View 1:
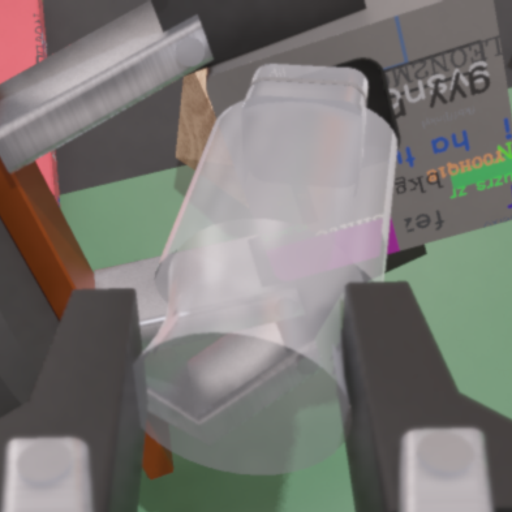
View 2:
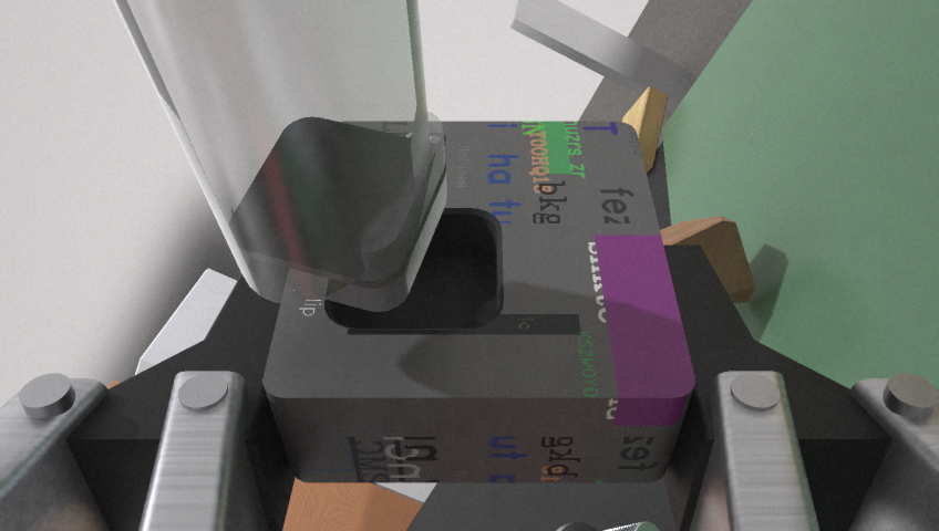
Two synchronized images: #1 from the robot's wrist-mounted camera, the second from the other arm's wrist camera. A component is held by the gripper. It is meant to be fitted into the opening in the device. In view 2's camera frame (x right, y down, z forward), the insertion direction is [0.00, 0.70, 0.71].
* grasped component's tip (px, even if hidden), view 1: x=309, y=115
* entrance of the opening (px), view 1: x=335, y=122
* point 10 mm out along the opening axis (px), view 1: x=341, y=151
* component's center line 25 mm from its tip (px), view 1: x=287, y=205
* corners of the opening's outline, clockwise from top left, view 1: x=266, y=89, x=377, y=55, x=401, y=153, x=297, y=184
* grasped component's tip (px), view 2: x=349, y=231
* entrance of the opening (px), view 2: x=417, y=263
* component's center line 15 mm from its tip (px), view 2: x=324, y=129
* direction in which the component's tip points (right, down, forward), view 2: [0.00, 0.55, 0.84]
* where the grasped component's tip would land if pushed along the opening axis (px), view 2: x=357, y=284
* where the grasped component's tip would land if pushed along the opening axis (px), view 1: x=306, y=94

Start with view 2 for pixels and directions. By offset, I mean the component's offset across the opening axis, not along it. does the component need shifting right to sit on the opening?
yes

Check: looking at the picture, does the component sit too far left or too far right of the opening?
Too far left

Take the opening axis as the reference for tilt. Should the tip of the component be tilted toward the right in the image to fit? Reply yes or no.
no

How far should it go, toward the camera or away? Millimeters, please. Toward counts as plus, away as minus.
-2.1 mm

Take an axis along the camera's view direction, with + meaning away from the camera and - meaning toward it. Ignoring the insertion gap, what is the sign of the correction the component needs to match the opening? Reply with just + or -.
+

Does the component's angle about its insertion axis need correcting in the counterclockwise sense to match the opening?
Yes.

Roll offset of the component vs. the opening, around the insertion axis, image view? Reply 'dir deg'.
cw 17

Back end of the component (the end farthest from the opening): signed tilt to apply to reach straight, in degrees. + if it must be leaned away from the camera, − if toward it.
11°

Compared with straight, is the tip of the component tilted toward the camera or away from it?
The tip is tilted 11° away from the camera.

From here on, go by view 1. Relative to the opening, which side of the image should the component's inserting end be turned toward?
Left

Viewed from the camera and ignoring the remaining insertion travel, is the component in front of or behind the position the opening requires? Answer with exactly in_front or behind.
in_front
